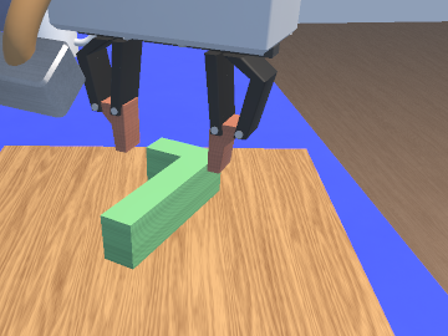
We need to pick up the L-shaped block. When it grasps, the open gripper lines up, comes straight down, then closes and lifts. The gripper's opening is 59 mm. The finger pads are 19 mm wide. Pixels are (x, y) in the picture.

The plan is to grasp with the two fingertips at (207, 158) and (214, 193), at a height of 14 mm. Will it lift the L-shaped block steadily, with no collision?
No
